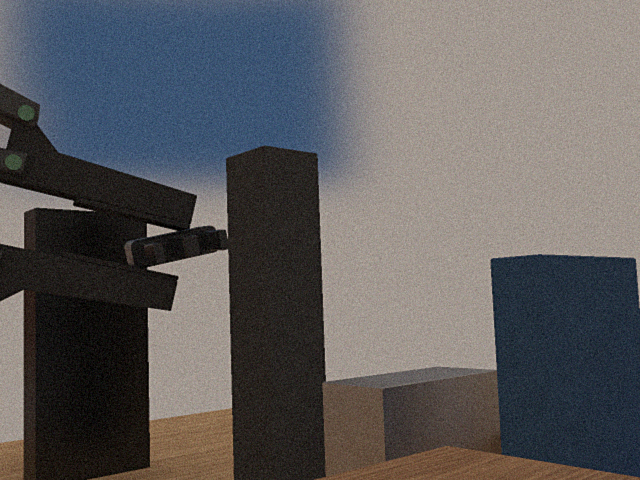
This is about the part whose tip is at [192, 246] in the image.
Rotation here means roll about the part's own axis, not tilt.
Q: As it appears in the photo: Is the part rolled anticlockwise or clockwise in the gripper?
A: Anticlockwise
